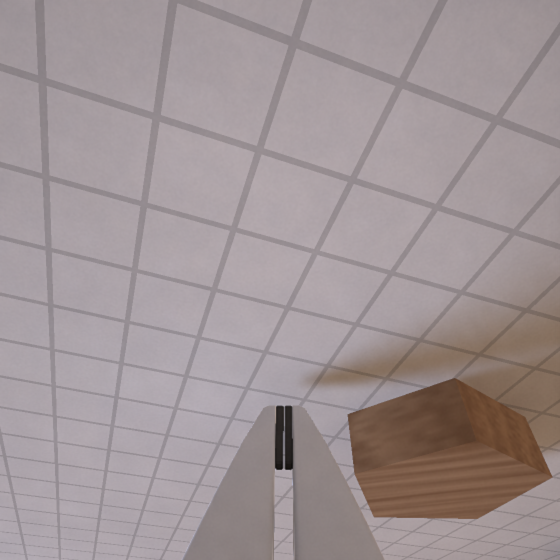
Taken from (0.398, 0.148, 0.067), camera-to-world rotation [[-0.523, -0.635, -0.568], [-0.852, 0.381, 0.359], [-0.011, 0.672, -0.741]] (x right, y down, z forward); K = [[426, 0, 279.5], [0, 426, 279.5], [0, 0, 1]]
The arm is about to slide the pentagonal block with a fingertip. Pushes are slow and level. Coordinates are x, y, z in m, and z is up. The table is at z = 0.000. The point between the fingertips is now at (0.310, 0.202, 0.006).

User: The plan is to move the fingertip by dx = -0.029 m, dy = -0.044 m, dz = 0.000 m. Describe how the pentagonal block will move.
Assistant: It slides, and turns clockwise by about 30° (seen from above).
